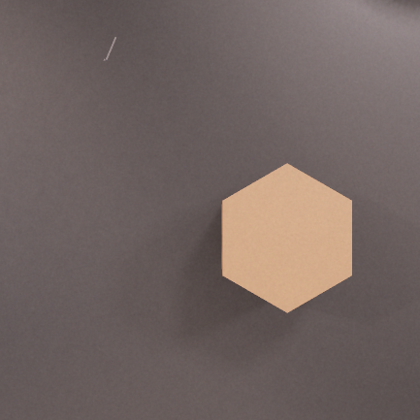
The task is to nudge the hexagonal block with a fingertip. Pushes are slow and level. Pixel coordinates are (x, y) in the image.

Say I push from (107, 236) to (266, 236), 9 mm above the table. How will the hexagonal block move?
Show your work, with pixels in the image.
In the image, it goes mostly right.
The center of mass is at (280, 237).
The push's line passes through the center of mass.
Pushing right, through the center of mass, slides it with almost no turn.
Answer: It slides along with almost no turn.
